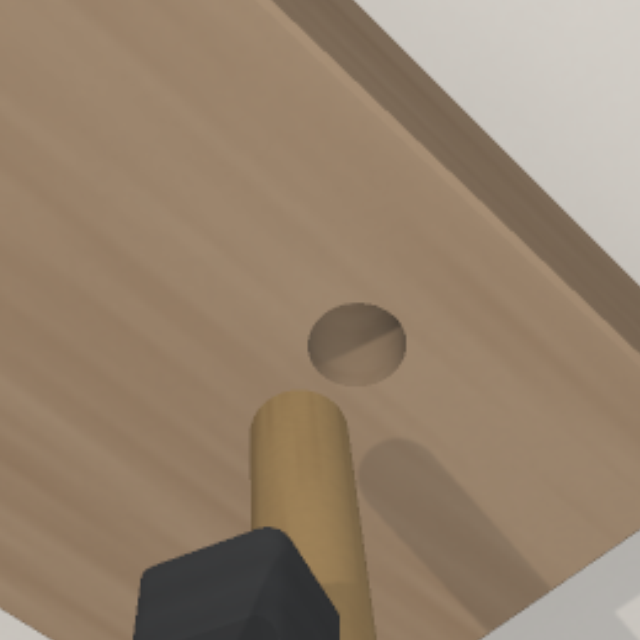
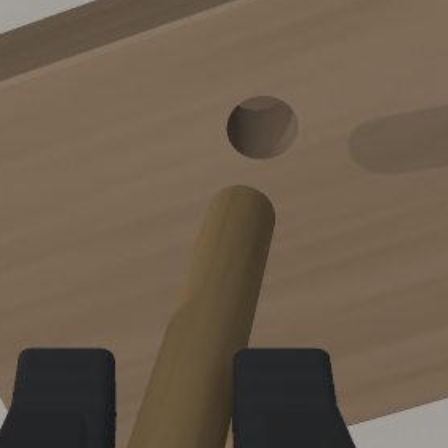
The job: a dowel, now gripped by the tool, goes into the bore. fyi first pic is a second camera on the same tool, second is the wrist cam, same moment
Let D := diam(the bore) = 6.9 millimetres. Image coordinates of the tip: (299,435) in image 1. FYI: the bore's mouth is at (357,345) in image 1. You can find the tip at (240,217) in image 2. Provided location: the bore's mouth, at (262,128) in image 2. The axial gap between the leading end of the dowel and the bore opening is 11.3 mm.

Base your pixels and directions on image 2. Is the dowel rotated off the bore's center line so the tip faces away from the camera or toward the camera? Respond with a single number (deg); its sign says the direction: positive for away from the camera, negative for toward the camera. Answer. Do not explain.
7
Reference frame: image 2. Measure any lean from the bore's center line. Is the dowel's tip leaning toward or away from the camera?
It's leaning away from the camera.
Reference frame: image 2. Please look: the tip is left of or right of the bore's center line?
Left
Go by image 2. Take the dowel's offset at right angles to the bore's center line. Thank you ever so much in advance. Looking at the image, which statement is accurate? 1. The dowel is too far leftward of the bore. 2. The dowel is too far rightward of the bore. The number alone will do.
1
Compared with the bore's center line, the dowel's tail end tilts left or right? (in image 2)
Left
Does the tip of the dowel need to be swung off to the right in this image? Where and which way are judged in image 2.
No.
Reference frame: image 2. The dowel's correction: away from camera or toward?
Toward the camera.
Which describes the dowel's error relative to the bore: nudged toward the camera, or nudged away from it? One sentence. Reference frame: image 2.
It's nudged away from the camera.
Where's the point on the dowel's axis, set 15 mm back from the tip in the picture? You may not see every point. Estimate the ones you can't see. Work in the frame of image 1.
(308,554)
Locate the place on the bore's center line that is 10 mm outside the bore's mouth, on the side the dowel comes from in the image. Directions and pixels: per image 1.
(361,432)
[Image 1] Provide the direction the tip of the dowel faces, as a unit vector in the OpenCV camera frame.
[-0.06, -0.57, 0.82]
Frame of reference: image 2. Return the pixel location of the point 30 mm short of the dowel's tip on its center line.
(194,383)
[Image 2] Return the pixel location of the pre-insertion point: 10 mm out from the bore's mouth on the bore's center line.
(268,178)
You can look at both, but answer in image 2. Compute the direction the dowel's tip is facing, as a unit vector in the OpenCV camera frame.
[0.17, -0.39, 0.91]
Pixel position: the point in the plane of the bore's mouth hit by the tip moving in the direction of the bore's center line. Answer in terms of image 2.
(236,158)
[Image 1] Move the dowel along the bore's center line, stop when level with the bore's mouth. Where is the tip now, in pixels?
(299,336)
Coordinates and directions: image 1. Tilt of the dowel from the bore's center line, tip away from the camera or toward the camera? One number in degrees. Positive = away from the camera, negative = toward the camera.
11
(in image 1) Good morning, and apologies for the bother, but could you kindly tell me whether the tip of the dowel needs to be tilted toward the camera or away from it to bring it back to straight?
Toward
